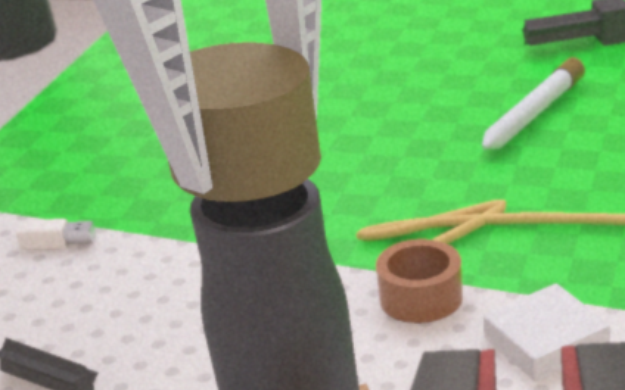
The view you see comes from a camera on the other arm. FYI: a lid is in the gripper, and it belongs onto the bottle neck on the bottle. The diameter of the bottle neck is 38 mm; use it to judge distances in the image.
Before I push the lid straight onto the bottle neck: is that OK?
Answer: No. Shift the lid 1 mm away from the viewer. Then push it straight on.
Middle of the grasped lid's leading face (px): (246, 164)
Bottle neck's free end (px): (254, 199)
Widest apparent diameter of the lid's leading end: 151 px
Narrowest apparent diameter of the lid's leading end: 70 px
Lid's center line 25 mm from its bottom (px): (231, 80)
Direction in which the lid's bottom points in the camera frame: [0.03, 0.75, 0.66]
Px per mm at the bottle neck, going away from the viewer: 1.7
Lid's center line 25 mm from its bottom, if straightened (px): (231, 80)
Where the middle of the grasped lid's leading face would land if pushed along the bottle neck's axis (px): (253, 200)
